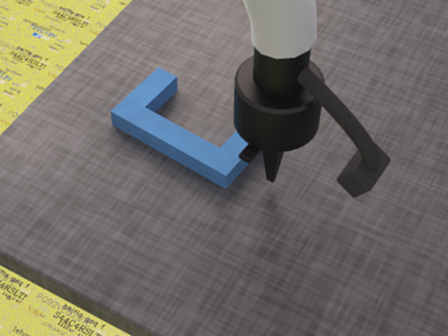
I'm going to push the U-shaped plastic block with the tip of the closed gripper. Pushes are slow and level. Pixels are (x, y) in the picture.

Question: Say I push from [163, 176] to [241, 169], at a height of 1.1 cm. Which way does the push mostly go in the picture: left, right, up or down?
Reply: right

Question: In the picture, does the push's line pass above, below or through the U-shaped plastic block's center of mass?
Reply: Below it

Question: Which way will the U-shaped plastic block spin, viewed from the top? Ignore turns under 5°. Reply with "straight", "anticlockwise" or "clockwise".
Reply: anticlockwise
